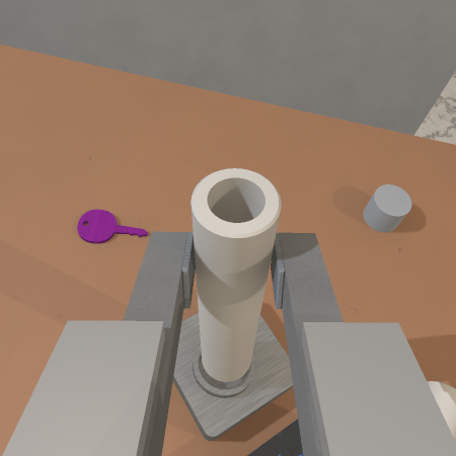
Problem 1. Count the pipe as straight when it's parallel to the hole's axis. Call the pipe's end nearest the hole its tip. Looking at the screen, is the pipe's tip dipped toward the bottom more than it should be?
Yes
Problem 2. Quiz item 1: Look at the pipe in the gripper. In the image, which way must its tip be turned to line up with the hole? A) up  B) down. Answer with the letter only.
A
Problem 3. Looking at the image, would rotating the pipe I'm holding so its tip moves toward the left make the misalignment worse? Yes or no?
No
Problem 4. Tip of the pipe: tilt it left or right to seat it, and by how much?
Left by 4°
